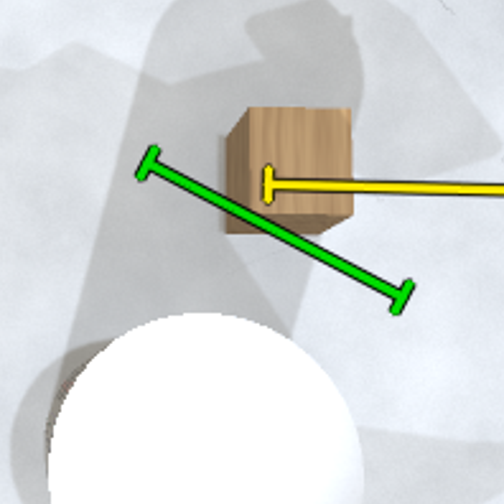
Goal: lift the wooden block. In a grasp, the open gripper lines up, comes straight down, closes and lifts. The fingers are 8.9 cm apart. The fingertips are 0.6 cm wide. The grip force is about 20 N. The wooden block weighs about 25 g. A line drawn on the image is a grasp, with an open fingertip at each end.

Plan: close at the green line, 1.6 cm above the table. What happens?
It slips out as the fingers close.
